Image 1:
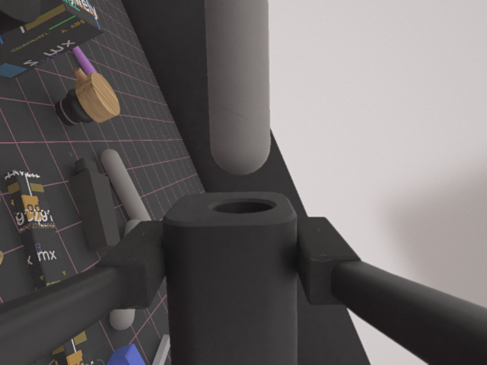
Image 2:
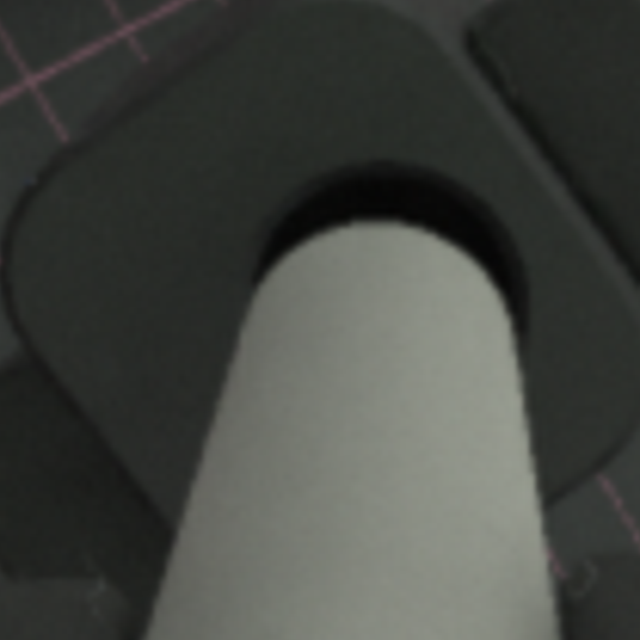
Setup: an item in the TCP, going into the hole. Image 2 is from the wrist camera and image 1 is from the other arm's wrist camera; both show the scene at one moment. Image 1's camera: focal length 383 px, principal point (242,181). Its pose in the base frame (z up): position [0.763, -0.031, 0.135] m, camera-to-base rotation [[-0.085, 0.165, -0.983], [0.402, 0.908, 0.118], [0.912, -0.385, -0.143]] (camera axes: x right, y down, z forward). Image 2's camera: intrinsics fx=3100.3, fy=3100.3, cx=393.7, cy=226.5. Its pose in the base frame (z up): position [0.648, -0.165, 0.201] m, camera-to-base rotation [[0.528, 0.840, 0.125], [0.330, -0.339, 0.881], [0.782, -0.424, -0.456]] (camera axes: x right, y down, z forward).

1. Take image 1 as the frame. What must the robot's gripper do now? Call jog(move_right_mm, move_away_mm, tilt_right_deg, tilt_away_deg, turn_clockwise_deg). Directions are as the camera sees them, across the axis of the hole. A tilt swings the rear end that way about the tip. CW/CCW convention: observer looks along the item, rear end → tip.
jog(0.1, 0.0, 0, 0, 0)
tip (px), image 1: (241,174)
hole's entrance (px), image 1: (242,205)
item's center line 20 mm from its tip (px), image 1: (238,87)
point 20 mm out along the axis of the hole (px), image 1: (240,120)
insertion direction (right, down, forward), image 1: [0.03, 0.99, 0.16]
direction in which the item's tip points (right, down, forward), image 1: [0.03, 0.99, 0.16]
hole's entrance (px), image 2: (382,307)
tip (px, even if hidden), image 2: (378,334)
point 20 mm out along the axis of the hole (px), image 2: (377,379)
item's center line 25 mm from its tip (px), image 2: (371,437)
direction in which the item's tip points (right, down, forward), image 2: [0.01, -0.15, 0.99]
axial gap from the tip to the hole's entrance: 8 mm
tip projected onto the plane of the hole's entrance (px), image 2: (380,309)
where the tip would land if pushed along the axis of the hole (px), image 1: (241,205)
